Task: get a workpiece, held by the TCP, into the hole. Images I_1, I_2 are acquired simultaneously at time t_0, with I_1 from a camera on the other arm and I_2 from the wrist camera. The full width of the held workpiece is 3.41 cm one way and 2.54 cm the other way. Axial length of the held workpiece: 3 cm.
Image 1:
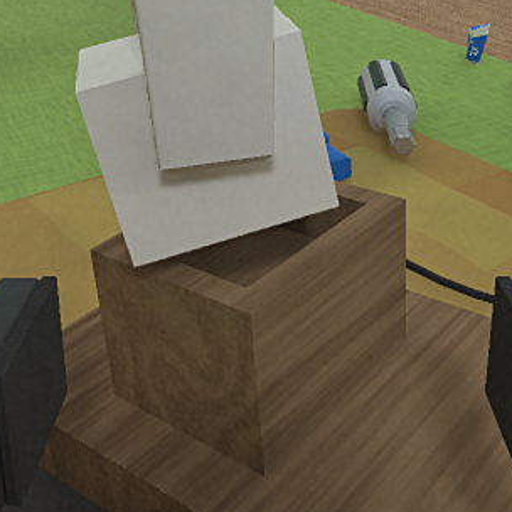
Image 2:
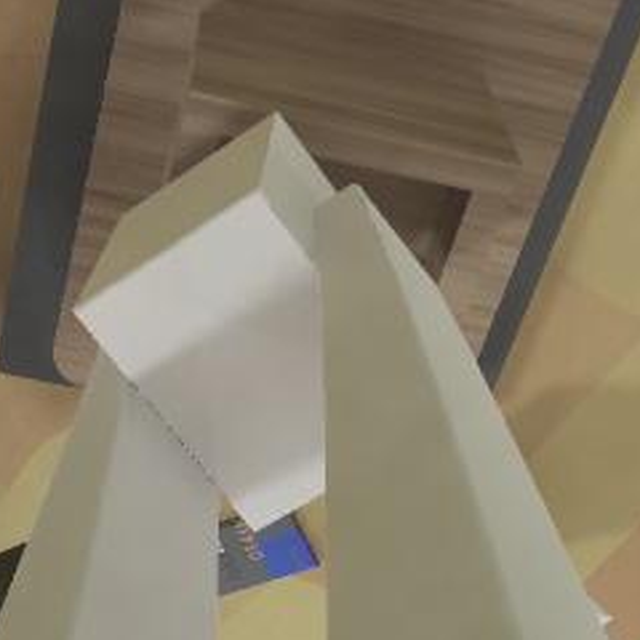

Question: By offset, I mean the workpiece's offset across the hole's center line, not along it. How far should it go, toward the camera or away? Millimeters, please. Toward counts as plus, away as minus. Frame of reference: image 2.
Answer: -2 mm
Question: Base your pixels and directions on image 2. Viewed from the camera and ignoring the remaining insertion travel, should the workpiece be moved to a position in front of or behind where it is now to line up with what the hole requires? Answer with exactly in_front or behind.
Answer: behind
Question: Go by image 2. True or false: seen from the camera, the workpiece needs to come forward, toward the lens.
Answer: False
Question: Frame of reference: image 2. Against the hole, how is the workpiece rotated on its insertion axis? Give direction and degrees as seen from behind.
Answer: Clockwise 40°
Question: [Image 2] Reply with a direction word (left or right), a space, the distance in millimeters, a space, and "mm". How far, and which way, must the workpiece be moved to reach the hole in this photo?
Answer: right 7 mm
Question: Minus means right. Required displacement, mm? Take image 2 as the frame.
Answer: -7 mm
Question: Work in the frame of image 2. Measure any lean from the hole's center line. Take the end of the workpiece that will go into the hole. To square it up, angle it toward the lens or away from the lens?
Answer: Toward the lens
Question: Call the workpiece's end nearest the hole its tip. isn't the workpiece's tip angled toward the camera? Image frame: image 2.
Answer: no
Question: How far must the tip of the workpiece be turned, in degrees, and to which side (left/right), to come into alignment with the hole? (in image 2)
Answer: 4 degrees, left
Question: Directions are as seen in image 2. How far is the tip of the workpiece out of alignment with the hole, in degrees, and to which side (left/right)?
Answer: 4 degrees, right
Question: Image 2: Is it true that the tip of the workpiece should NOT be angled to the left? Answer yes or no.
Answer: no
